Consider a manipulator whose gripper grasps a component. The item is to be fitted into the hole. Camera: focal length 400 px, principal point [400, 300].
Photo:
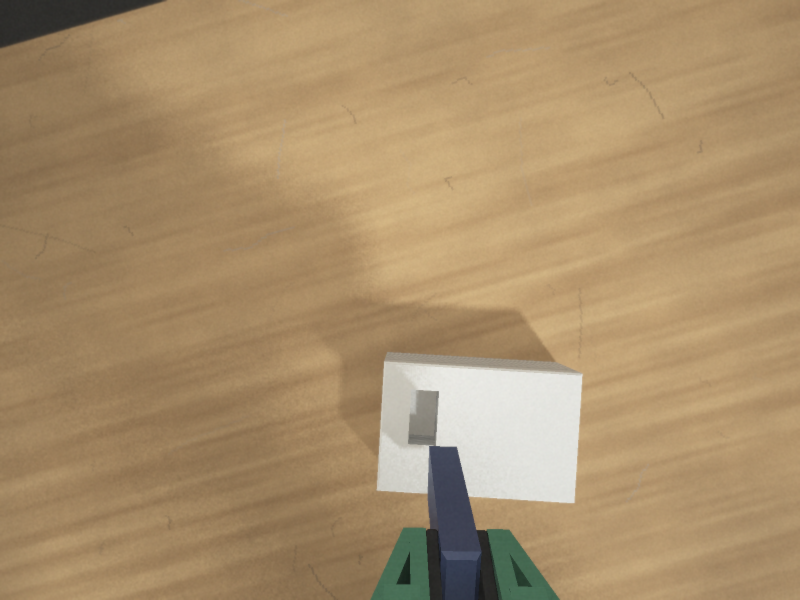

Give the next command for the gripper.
Tilt the component's back end 12° nearer to the camera, pivoting on its tip. Turn it 2° clockwise, as seen from its back end. Move the component 2.3 mm to the left and 11.1 mm nearer to the camera. Then slide it straight in.
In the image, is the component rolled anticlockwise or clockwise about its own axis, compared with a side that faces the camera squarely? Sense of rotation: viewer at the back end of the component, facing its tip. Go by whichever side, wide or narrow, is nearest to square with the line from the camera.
Clockwise
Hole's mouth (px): [423, 417]
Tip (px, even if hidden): [441, 469]
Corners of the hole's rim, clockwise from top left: [411, 389], [439, 391], [435, 445], [407, 444]
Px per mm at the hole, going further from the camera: 3.4
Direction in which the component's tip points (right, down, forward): [0.01, -0.21, 0.98]
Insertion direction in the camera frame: [0.01, -0.01, 1.00]
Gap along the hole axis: 11.3 mm
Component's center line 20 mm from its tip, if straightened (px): [449, 509]
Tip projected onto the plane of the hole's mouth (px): [438, 453]
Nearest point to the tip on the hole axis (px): [425, 430]
